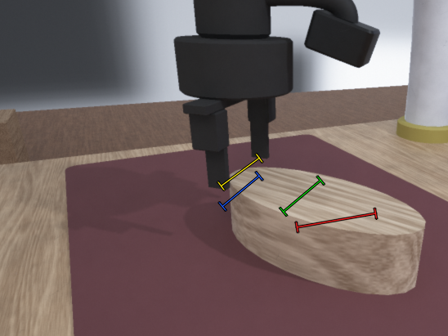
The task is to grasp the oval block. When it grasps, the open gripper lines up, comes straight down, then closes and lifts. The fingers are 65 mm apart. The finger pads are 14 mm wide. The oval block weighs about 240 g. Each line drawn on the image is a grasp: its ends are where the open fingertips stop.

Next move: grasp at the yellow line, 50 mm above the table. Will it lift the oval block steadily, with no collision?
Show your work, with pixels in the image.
Open fingertips: (221, 185) and (259, 158)
Way in: clear.
Between the pads: nothing. They close 6 mm short of it.
Answer: No
